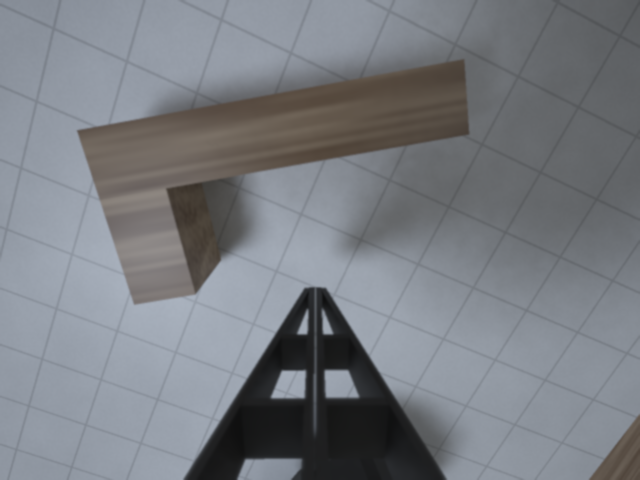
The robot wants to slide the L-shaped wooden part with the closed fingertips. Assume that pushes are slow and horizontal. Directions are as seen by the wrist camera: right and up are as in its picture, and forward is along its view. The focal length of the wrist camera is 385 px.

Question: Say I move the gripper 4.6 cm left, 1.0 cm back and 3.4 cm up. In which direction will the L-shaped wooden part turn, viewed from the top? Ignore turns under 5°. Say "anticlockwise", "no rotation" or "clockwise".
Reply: clockwise

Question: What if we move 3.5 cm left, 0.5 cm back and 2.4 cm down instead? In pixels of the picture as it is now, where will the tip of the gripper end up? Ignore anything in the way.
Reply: (182, 388)

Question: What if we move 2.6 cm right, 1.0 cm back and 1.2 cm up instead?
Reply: (417, 253)

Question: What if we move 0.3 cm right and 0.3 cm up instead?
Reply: (326, 283)

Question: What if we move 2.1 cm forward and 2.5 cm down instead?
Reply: (316, 360)

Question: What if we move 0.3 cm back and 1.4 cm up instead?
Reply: (315, 243)
